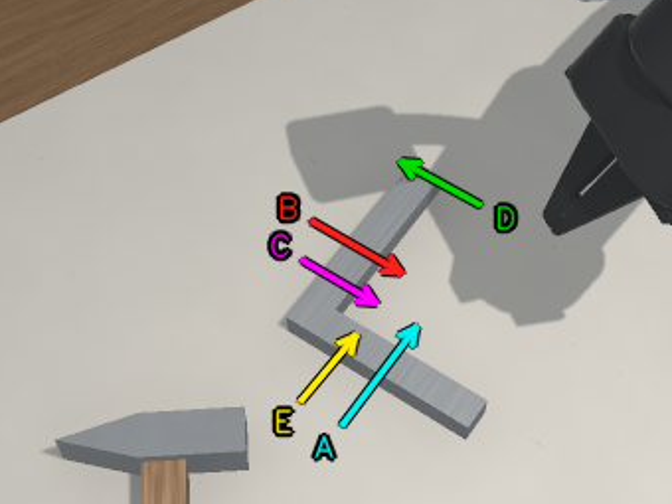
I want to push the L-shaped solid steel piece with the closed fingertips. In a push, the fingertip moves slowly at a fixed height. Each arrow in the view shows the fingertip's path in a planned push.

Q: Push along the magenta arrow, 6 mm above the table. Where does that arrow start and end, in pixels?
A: From (303, 260) to (375, 302)

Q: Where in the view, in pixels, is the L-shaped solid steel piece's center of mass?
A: (380, 302)

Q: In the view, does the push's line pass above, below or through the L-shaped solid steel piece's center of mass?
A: Through it

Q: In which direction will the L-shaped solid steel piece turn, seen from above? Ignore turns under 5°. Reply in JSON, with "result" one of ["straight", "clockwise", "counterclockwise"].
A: {"result": "straight"}
